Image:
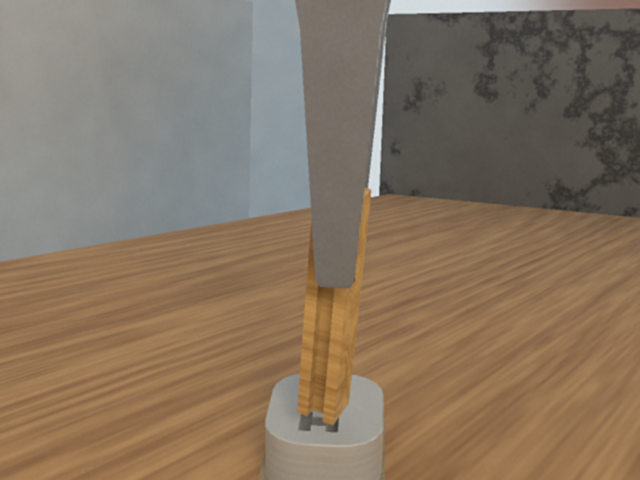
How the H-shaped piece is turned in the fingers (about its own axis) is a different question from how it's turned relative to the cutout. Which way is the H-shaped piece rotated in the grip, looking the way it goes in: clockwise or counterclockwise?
clockwise

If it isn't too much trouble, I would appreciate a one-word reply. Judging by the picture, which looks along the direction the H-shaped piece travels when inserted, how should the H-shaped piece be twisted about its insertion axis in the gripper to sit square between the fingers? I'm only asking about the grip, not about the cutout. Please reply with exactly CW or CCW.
CCW

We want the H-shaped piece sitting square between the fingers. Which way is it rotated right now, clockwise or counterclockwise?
Right now it's rotated clockwise, by 17°.

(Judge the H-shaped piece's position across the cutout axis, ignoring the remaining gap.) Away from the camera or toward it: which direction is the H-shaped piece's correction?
Away from the camera.

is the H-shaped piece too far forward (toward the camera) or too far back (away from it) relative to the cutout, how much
too far forward, 6.3 mm

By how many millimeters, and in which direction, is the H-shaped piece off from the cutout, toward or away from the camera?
6.3 mm toward the camera

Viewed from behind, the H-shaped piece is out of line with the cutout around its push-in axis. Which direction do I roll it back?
Counterclockwise

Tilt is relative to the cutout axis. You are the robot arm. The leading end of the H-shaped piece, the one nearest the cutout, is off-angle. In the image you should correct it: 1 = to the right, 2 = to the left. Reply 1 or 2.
1

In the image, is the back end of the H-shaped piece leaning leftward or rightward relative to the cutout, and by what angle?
Rightward, 3°

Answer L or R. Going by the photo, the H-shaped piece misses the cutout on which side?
R

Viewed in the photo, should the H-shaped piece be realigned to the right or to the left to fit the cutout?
Left

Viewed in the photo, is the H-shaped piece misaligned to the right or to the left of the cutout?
Right

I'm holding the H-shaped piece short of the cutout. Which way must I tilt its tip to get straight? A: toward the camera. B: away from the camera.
A
